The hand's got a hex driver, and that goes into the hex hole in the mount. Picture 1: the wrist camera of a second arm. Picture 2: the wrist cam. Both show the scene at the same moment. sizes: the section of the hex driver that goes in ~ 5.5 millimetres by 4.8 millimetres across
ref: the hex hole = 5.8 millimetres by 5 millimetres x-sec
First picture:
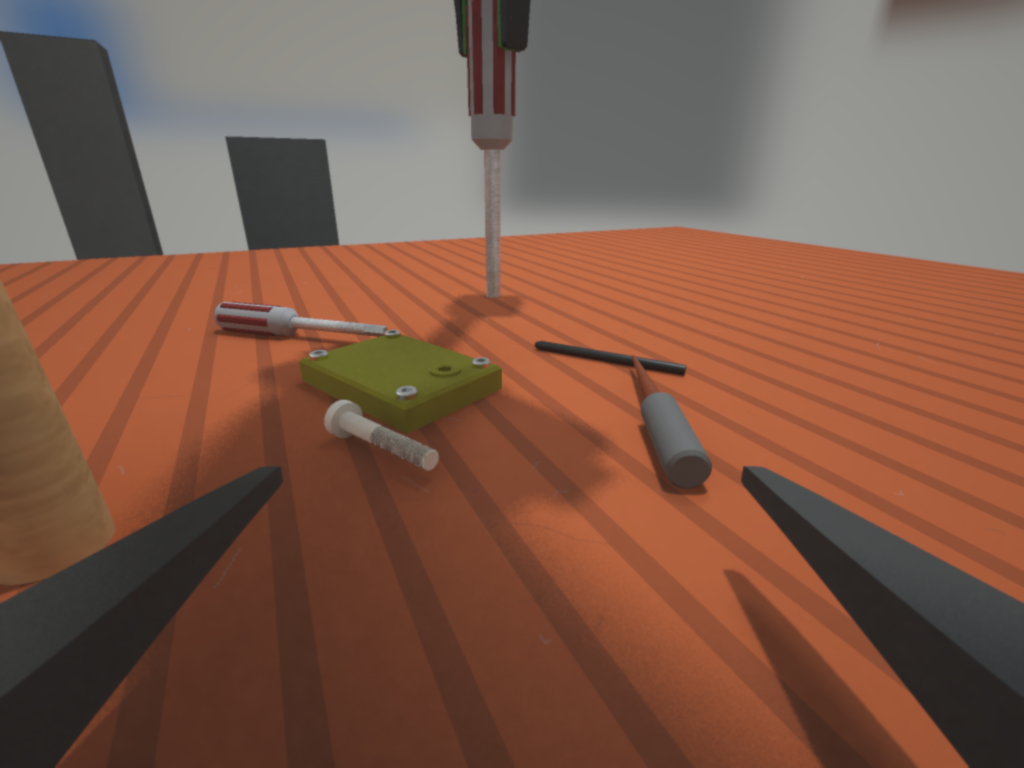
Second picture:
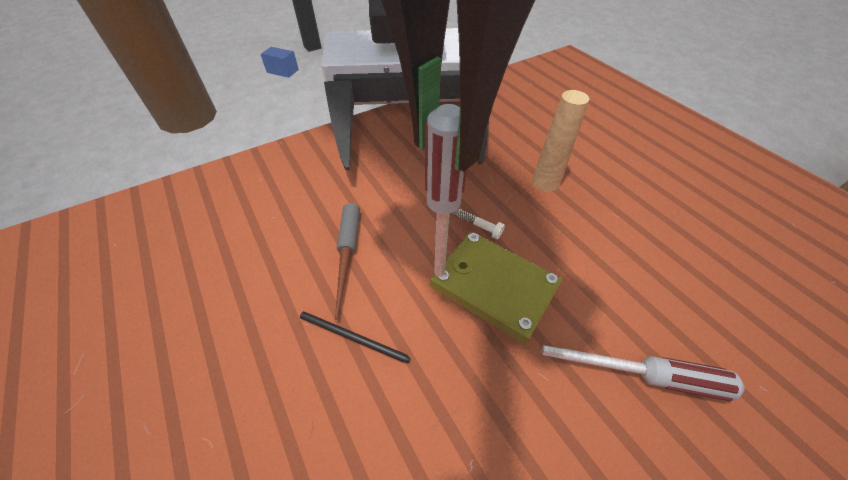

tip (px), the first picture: [493, 296]
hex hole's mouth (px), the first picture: [445, 368]
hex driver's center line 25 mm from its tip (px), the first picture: [492, 227]
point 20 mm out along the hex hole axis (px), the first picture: [442, 314]
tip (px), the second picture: [439, 273]
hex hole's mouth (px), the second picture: [463, 265]
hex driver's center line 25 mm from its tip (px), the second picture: [441, 243]
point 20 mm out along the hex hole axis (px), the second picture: [466, 244]
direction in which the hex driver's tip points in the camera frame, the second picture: [0.00, 0.62, 0.78]
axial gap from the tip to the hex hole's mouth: 21.8 mm
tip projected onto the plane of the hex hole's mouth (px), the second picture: [438, 294]
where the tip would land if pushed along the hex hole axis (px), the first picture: [493, 351]
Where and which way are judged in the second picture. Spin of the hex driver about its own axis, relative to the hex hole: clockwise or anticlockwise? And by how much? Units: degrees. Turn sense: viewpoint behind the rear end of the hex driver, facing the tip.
Can't tell exactly from this view: somewhere between 14° clockwise and 18° anticlockwise. A closer look or another angle would help.
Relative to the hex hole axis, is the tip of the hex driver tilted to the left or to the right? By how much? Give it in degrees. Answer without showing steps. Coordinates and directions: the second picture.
0°
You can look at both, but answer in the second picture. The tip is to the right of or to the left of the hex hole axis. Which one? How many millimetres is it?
12.6 mm left
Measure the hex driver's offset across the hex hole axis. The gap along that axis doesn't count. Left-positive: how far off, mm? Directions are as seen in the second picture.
12.6 mm
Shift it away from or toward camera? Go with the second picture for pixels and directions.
Away
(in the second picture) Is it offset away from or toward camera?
Toward
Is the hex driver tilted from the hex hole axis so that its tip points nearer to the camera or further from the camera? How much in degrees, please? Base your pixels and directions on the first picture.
0°
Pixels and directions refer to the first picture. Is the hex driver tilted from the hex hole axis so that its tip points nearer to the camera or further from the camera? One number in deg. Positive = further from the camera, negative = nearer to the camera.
0
